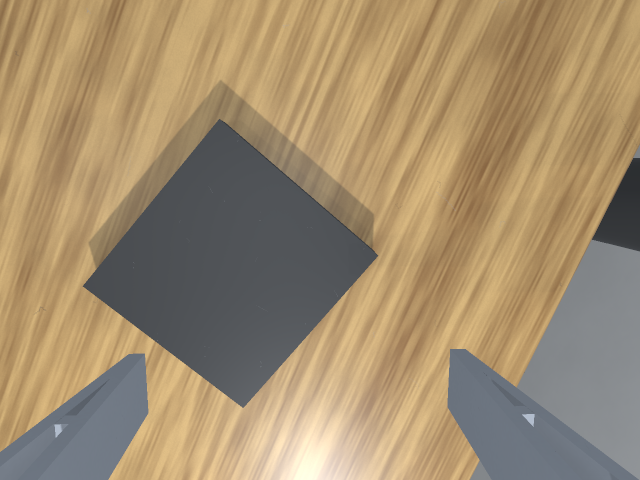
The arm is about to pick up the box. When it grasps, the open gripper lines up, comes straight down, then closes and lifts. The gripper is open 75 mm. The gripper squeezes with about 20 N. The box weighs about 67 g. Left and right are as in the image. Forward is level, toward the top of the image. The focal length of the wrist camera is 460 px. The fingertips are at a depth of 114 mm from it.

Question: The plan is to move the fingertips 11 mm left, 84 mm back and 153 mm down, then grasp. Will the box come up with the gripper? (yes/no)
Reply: no

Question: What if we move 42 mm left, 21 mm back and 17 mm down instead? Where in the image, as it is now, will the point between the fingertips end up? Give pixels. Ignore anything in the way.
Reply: (153, 425)

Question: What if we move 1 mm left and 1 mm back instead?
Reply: (295, 383)
